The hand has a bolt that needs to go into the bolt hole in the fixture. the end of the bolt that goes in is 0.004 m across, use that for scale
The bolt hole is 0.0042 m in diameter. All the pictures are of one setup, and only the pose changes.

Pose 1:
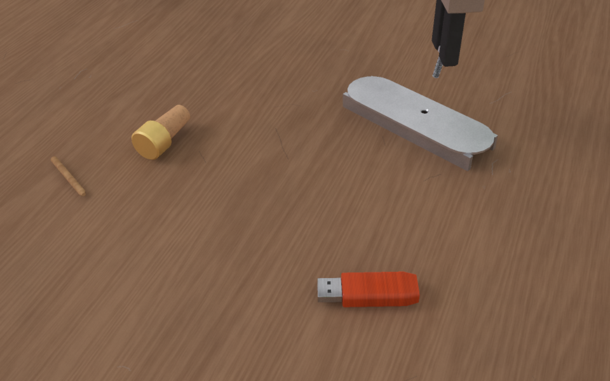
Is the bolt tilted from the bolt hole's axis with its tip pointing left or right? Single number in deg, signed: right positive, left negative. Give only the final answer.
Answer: -10
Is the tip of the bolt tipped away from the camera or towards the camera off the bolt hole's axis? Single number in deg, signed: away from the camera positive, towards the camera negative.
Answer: -2
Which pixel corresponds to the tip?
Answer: (435, 76)
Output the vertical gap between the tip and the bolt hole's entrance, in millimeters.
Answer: 27.7 mm

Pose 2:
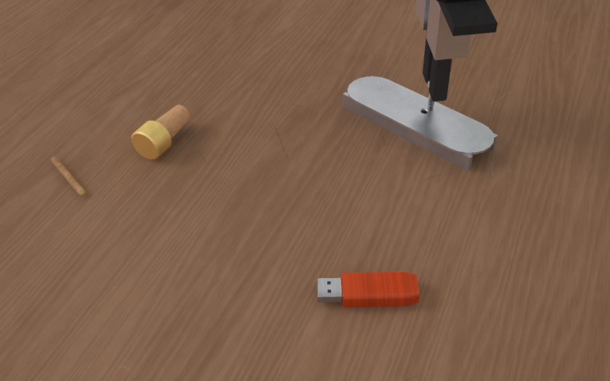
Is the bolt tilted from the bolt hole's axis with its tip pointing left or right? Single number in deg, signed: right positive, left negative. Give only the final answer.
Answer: -1
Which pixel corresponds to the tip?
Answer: (430, 110)
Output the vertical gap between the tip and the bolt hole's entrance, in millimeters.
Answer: 0.3 mm

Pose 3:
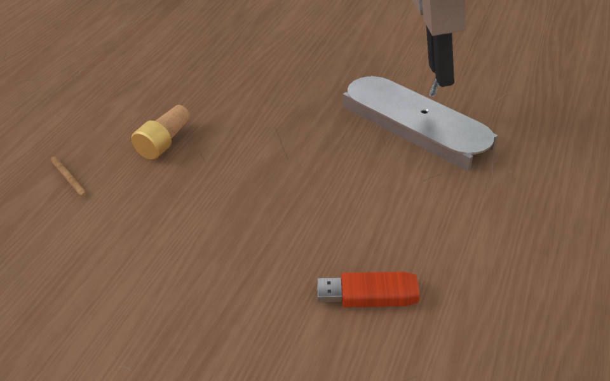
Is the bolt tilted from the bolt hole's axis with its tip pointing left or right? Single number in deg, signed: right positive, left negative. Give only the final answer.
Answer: -13
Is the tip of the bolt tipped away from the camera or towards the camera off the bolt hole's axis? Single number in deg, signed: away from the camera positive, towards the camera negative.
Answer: +3
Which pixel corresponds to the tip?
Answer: (431, 94)
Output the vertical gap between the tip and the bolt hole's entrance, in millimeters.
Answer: 10.1 mm

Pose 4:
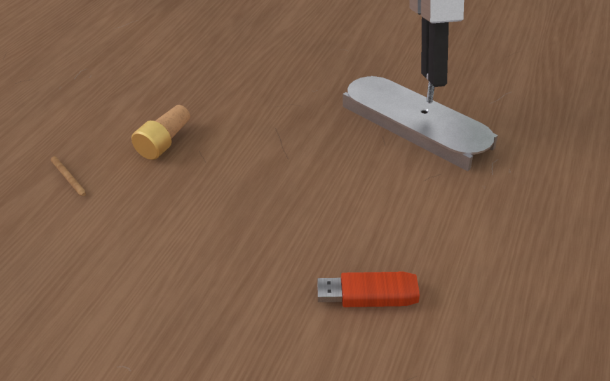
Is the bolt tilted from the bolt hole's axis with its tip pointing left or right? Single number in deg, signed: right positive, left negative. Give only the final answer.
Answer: 0
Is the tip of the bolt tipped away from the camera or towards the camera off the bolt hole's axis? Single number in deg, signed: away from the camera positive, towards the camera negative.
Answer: 0
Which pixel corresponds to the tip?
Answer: (429, 101)
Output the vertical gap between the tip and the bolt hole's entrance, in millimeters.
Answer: 8.6 mm

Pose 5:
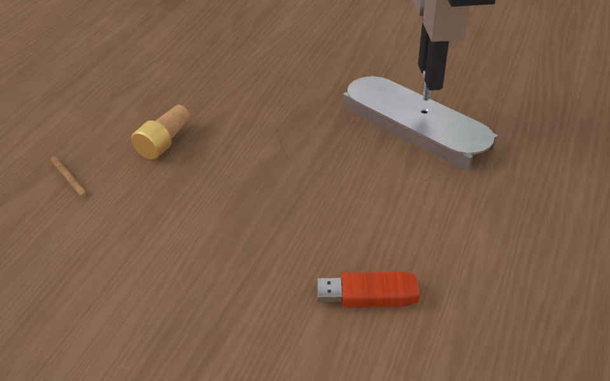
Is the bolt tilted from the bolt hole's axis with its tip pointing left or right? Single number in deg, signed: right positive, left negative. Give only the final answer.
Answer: 0
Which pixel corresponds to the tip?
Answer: (425, 99)
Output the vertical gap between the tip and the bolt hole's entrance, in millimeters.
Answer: 9.0 mm

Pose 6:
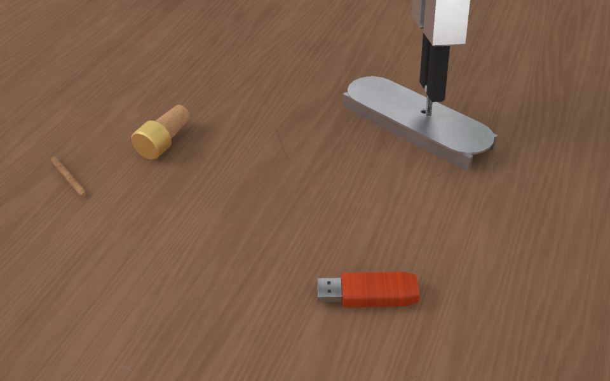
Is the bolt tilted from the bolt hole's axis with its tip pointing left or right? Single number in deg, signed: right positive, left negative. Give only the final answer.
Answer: +2
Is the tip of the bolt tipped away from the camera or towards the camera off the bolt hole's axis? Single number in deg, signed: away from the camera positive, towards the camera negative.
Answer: -10
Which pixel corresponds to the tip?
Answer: (428, 115)
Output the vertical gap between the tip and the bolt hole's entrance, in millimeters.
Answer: 0.5 mm

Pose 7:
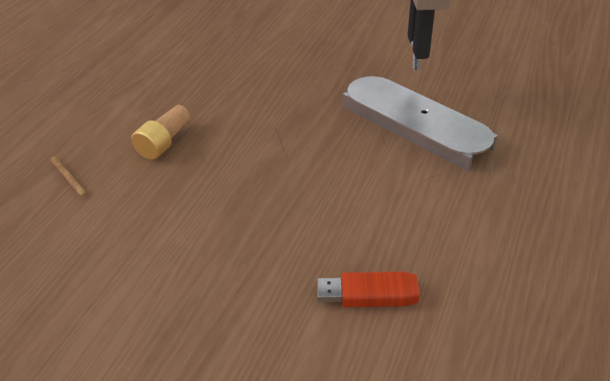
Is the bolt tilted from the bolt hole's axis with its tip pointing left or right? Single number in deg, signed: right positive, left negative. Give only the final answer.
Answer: +4
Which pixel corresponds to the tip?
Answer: (416, 68)
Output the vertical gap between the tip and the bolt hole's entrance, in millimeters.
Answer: 11.7 mm

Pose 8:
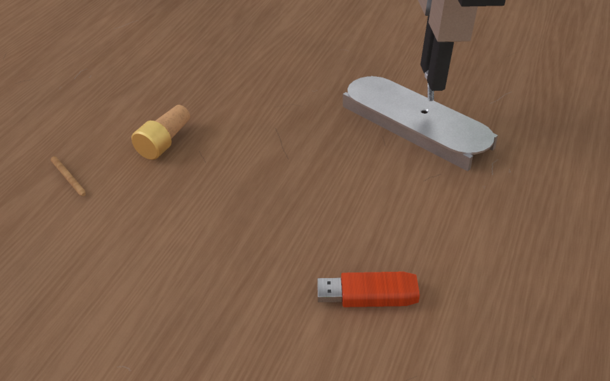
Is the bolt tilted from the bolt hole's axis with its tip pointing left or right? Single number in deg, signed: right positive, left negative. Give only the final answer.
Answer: +6
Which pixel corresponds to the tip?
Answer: (430, 99)
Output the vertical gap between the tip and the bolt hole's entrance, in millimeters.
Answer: 8.4 mm
